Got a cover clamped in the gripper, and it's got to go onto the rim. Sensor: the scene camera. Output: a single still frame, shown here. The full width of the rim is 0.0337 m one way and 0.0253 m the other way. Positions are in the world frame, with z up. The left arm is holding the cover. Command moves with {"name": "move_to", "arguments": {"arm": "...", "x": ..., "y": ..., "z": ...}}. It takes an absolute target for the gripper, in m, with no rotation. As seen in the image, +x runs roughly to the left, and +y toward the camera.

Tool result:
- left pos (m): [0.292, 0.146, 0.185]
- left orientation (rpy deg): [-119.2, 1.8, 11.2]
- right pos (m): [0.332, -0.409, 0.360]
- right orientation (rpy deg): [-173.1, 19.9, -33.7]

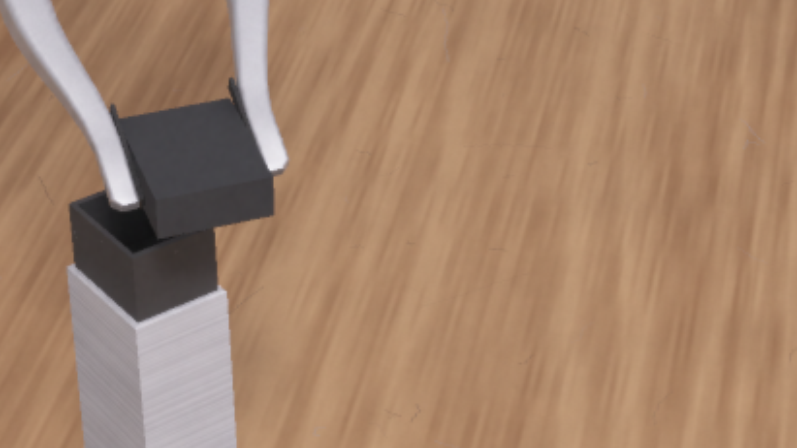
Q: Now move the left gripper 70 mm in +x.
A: {"name": "move_to", "arguments": {"arm": "left", "x": 0.362, "y": 0.146, "z": 0.185}}
